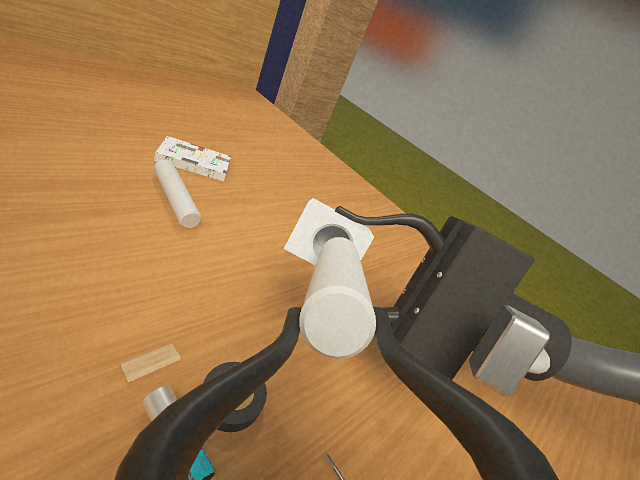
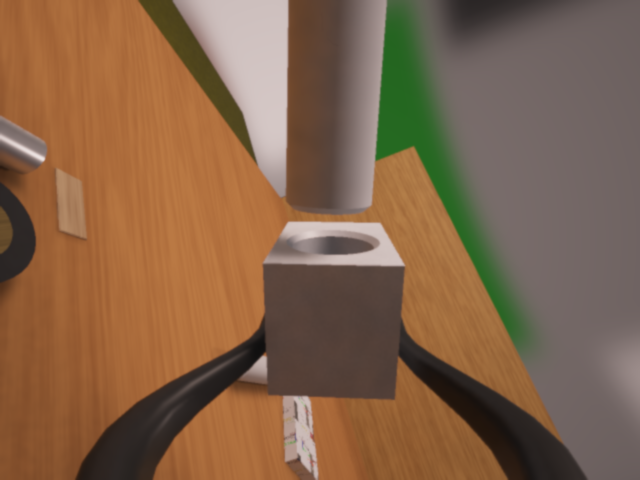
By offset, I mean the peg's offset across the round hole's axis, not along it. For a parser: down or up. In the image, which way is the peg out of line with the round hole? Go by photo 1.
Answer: down
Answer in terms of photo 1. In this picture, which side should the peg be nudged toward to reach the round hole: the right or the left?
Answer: It should be nudged toward the left.
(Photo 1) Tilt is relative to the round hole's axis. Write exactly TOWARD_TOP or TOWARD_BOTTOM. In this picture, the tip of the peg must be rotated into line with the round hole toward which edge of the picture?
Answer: TOWARD_TOP
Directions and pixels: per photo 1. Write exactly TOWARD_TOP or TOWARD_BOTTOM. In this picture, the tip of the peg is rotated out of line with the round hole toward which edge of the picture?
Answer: TOWARD_BOTTOM
